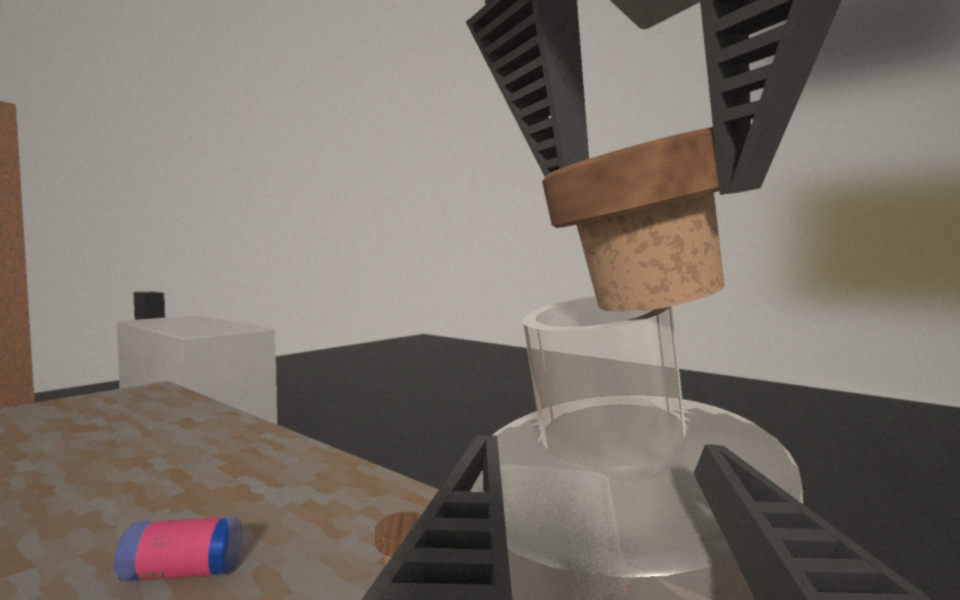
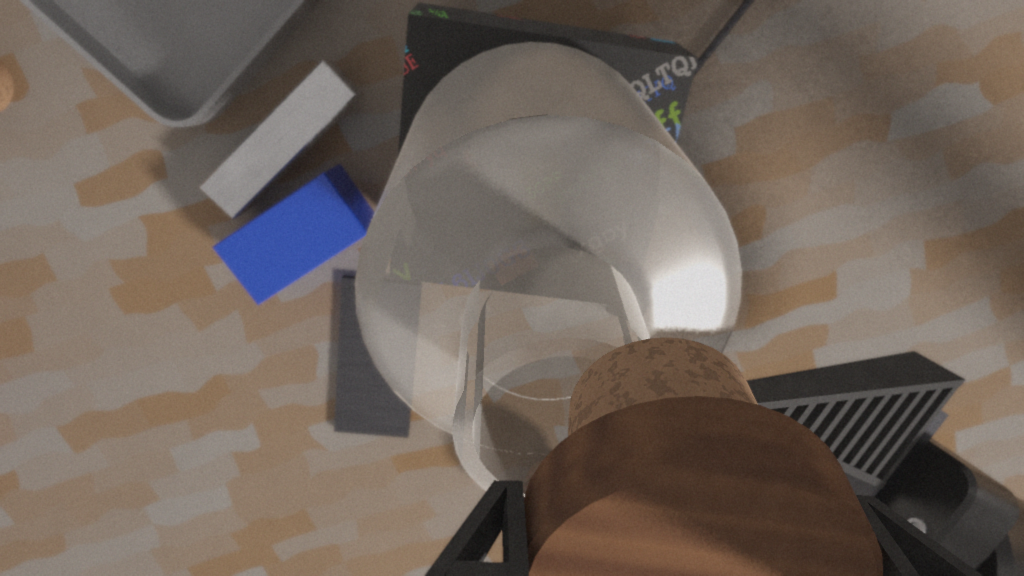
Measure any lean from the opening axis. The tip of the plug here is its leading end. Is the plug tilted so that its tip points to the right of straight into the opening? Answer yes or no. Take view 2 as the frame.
yes
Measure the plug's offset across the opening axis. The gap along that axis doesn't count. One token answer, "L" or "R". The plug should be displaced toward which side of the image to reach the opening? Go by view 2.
L
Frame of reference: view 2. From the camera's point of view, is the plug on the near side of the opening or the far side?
The near side.
